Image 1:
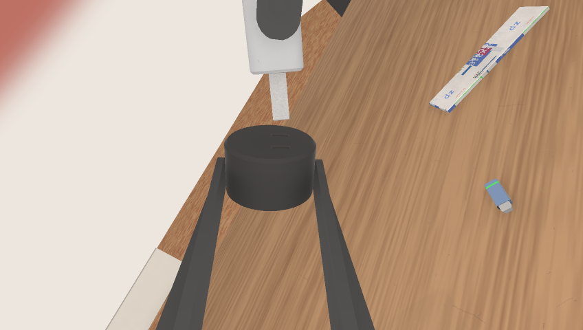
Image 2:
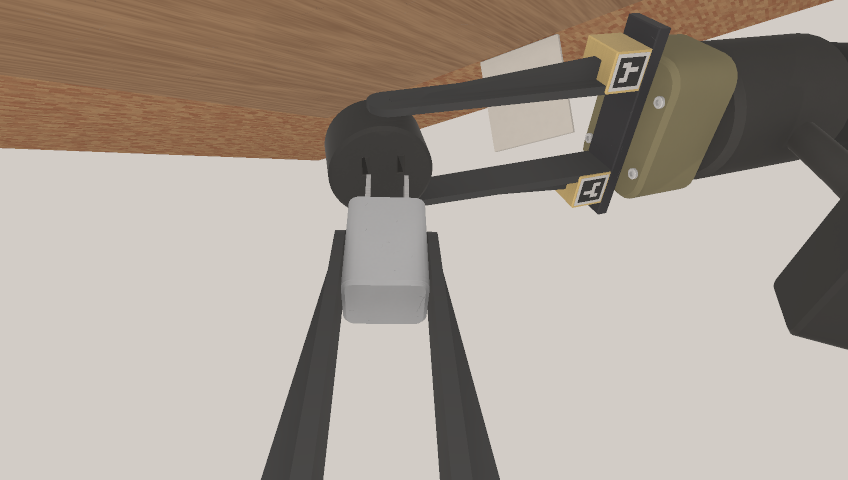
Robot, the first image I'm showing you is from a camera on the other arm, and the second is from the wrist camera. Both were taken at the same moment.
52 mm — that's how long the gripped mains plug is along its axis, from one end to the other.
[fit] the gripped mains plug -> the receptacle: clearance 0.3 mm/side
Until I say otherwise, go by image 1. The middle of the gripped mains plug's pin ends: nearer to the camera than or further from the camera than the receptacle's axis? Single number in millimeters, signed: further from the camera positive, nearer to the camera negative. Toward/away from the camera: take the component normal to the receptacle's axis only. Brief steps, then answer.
Image 1: leading end at (281, 117), receptacle at (280, 140)
Image 2: leading end at (387, 181), receptacle at (383, 165)
Let g be the gap along the axis, d the offset away from image 1's camera, and s the offset to the right in image 1
s ≈ 0.0 mm
In image 1 it looks 9.5 mm out along the axis: 0.92 g + 0.39 d = 9.5
In image 2 it looks 0.0 mm across the axis (right is positive): -0.96 d + 0.26 s = 0.0
Solving: g = 10.3 mm, d = 0.0 mm
Final answer: 0.0
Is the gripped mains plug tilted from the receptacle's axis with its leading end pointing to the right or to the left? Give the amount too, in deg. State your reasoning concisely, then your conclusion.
Leading end at (281, 117)
20 mm back along its center line: (276, 65)
If it were straight, that would be at (282, 66)
The difference has a component of 6.3 px to the left
At about 2.63 px/mm, that's 6.3 / 2.63 = 2.4 mm
Its back end leans asin(2.4 / 20) = 7° that way, so its leading end points to the right
Final answer: right, 7°
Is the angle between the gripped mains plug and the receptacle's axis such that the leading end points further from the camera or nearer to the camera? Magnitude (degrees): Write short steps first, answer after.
If it were straight, the gripped mains plug would be seen about 71° from end-on
It's seen about 80° from end-on
Its back end leans 80 - 71 = 9° further from the camera, so its leading end points nearer to the camera
Final answer: nearer, 9°
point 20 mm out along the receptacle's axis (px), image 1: (281, 93)
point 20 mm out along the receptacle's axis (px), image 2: (391, 197)
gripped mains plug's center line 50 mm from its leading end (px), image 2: (385, 298)
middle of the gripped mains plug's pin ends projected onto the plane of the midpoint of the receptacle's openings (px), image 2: (383, 165)
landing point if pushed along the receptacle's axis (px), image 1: (280, 140)
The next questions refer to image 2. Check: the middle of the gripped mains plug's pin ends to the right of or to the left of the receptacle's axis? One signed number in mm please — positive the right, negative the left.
0.0
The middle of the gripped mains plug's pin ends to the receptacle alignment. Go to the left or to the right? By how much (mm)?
0.0 mm
